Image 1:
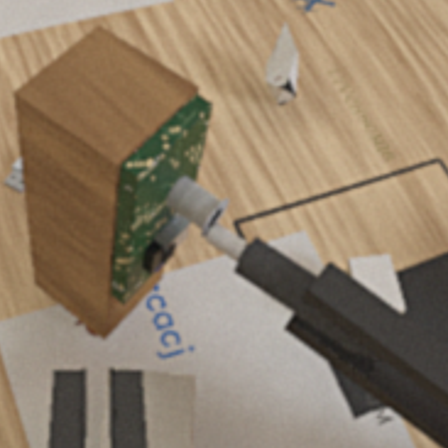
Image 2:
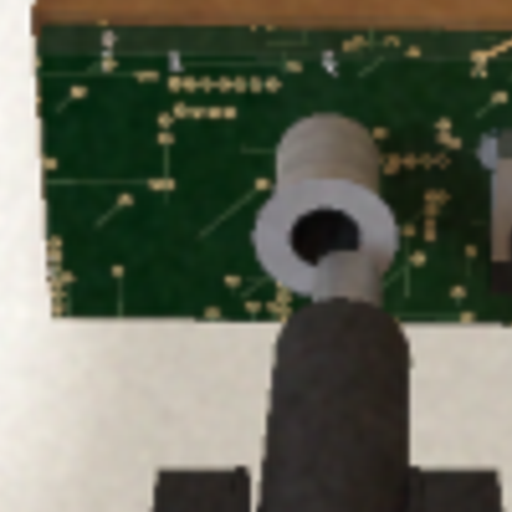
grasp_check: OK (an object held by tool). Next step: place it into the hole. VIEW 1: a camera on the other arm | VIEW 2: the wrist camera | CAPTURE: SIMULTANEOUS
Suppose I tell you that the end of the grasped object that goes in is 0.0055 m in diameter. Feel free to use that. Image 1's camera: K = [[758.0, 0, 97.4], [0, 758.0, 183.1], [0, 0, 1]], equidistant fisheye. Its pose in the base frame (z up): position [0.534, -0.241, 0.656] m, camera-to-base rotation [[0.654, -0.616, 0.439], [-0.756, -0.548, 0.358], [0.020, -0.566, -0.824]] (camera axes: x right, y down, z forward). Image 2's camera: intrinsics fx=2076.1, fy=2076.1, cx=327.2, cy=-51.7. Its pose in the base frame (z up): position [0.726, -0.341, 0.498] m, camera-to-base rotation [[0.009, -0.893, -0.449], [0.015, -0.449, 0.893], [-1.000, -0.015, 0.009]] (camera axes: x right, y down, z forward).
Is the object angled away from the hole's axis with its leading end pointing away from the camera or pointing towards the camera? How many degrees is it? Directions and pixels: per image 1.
Away, 0.8 degrees
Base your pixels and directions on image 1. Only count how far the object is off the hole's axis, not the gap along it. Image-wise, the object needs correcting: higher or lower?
Higher
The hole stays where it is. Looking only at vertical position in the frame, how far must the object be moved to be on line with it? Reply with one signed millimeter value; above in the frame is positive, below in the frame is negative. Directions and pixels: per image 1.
+3.4 mm
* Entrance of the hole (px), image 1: [215, 217]
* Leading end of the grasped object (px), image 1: [209, 230]
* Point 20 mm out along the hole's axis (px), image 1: [280, 263]
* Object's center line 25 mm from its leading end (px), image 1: [293, 286]
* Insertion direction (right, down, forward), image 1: [-0.76, -0.55, 0.36]
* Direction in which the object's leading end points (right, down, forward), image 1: [-0.77, -0.52, 0.37]
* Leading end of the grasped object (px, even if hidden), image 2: [347, 272]
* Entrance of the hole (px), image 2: [325, 238]
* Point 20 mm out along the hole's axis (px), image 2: [321, 396]
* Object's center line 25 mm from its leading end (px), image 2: [335, 474]
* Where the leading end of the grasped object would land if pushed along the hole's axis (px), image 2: [347, 267]
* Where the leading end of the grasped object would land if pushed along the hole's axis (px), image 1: [207, 229]
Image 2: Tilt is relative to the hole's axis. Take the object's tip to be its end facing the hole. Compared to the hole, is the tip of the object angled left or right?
Right.
